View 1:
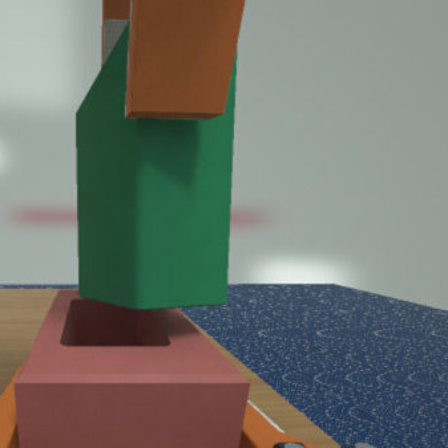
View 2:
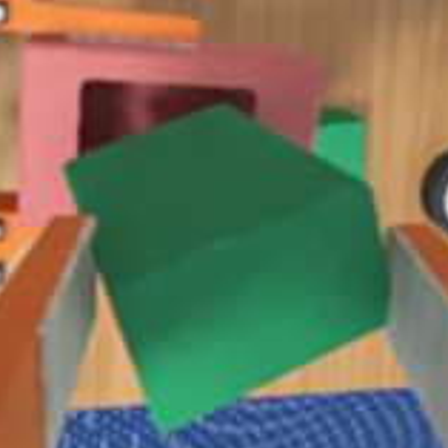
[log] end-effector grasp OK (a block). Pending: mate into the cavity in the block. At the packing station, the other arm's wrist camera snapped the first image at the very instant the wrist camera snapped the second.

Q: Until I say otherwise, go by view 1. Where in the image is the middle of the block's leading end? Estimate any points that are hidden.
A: (140, 300)
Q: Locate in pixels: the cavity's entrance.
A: (110, 317)
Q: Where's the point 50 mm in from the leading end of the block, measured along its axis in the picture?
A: (141, 152)
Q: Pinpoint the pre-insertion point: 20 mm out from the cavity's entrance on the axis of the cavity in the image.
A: (111, 262)
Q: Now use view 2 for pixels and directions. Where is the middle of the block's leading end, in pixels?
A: (161, 180)
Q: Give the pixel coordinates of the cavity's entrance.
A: (166, 138)
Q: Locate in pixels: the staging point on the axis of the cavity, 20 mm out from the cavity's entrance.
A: (173, 158)
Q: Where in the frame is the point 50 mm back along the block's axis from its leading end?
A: (223, 256)
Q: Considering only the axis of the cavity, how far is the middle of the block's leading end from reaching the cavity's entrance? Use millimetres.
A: 6.8 mm
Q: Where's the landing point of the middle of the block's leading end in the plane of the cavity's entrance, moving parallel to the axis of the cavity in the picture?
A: (159, 172)
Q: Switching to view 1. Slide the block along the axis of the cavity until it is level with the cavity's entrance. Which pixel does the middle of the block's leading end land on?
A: (139, 318)
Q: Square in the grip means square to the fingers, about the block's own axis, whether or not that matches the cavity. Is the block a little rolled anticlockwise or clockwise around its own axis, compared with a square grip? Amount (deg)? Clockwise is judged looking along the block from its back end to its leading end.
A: anticlockwise, 17°
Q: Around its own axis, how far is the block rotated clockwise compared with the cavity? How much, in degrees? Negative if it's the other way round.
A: -21
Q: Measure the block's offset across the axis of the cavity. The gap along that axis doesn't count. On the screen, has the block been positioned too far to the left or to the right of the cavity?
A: It has been positioned too far to the right.
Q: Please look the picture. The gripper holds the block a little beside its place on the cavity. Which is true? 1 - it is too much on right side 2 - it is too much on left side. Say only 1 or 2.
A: 1
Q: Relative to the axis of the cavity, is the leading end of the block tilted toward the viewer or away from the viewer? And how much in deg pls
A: toward, 10°
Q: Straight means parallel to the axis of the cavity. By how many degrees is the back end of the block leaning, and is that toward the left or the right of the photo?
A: 2°, toward the left.
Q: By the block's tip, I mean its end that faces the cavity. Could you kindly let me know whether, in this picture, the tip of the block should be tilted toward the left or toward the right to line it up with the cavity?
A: The tip should be tilted toward the left.
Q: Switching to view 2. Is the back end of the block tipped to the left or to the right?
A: right
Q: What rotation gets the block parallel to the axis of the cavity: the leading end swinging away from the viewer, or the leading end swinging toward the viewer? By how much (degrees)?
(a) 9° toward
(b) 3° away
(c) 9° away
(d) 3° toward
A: b
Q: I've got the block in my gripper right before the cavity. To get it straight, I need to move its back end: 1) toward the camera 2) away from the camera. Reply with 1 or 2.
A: 1
